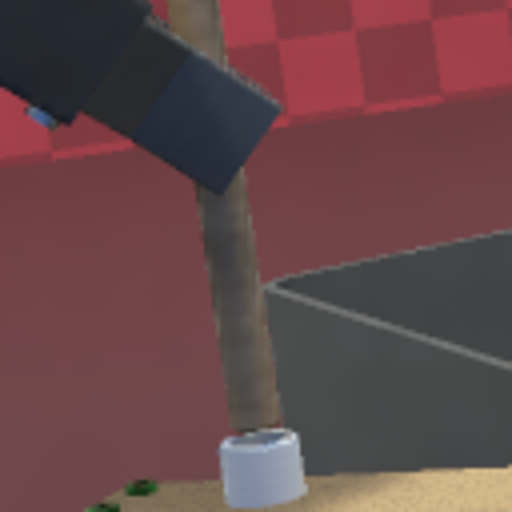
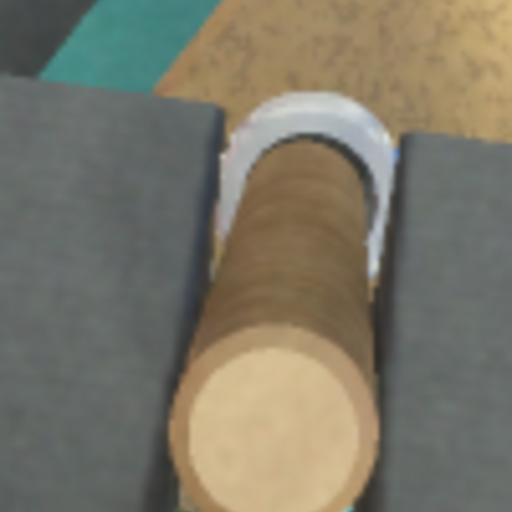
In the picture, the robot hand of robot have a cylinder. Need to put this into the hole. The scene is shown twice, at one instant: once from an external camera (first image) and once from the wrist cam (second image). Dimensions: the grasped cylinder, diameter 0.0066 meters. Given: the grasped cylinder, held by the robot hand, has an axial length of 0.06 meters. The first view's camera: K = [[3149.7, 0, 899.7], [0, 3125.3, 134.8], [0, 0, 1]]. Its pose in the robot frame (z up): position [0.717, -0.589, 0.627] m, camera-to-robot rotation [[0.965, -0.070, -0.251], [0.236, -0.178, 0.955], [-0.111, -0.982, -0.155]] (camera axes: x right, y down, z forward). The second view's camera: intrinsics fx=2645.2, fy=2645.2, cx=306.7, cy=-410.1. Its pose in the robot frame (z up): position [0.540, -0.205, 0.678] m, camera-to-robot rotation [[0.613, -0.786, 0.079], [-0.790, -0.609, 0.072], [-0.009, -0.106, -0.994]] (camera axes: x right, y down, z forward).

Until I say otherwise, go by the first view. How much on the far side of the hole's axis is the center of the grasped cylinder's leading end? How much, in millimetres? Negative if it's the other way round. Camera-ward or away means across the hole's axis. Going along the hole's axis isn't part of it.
+0.4

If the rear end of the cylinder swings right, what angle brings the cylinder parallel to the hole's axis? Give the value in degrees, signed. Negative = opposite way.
0
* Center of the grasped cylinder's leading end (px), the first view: [256, 427]
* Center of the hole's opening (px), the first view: [257, 439]
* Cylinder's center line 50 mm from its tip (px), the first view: [201, 61]
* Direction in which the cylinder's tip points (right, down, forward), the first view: [0.11, 0.98, 0.15]
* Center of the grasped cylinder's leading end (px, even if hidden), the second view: [303, 202]
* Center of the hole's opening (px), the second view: [309, 202]
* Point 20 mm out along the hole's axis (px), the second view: [306, 254]
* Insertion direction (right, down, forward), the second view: [0.01, 0.11, 0.99]
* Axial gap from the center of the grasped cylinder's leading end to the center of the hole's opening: 1.5 mm
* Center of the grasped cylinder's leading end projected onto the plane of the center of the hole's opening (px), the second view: [303, 199]
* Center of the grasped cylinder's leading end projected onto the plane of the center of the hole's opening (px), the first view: [258, 438]
